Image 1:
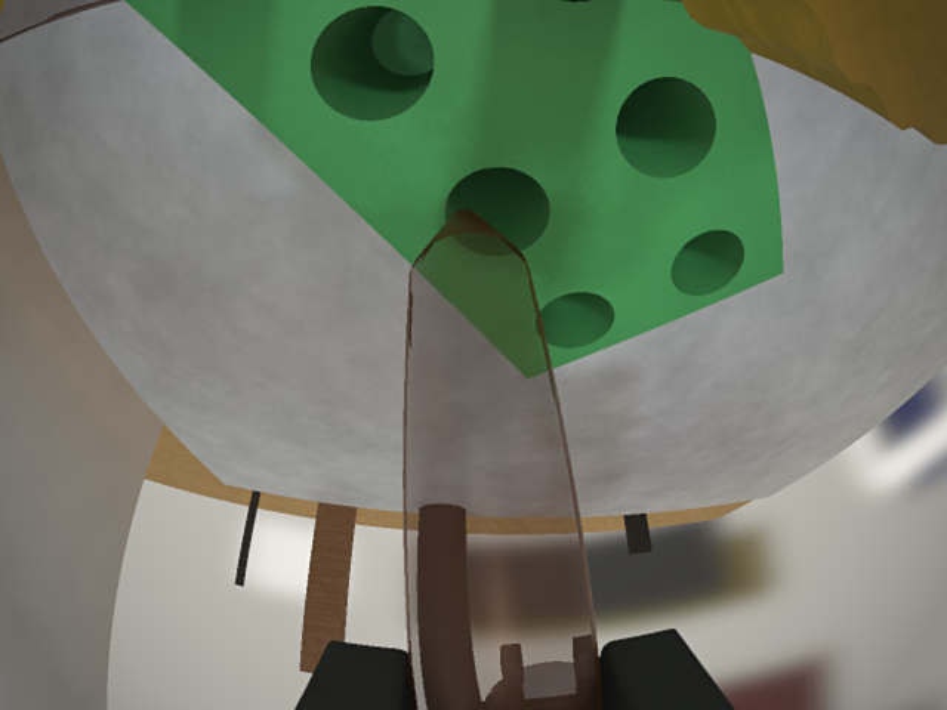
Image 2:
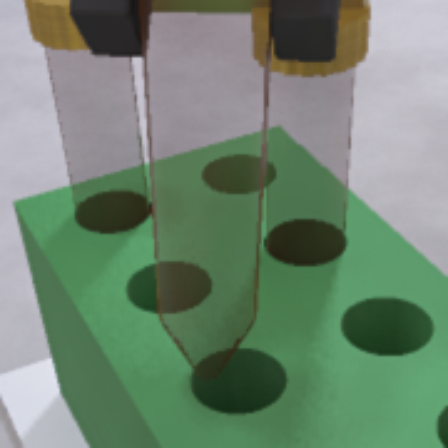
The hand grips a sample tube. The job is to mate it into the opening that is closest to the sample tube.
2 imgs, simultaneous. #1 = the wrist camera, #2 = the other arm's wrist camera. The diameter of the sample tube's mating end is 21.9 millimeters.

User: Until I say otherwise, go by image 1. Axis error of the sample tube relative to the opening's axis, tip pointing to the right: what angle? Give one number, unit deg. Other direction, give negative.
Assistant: -4
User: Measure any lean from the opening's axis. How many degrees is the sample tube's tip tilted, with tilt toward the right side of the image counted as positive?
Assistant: -4°
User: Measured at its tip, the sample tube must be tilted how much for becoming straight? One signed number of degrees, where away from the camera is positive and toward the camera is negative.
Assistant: +4°
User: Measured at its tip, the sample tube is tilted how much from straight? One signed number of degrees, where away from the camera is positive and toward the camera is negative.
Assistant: -4°
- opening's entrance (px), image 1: [497, 214]
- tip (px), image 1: [464, 218]
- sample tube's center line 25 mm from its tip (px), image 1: [471, 302]
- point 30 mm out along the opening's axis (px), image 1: [506, 309]
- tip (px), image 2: [207, 372]
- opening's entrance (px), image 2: [238, 380]
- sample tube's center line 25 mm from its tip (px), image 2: [207, 293]
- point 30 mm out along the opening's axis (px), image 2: [233, 277]
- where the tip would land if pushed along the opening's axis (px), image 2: [208, 377]
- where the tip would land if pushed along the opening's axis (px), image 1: [464, 214]
